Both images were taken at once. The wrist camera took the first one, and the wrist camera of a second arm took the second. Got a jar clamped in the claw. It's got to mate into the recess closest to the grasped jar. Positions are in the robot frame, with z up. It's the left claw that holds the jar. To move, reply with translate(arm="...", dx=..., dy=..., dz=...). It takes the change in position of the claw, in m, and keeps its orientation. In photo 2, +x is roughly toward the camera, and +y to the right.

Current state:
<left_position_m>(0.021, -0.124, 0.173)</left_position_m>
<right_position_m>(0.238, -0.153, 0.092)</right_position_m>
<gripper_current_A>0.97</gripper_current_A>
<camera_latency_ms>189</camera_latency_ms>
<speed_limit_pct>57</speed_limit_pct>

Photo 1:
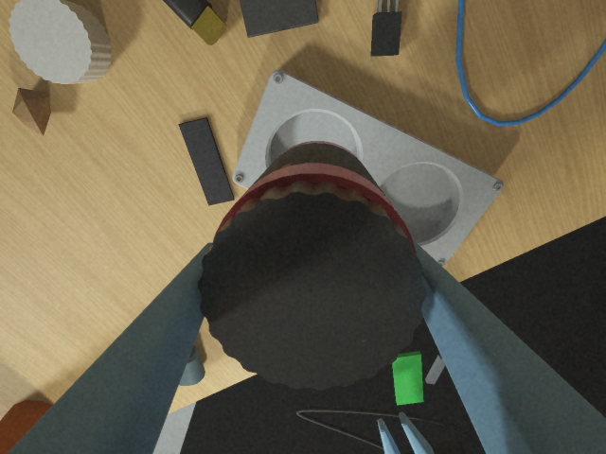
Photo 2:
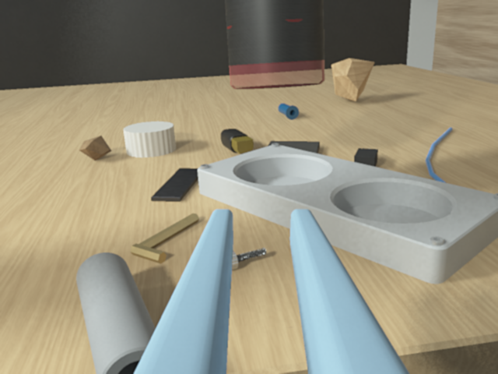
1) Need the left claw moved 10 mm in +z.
translate(arm="left", dx=0.000, dy=0.000, dz=0.010)
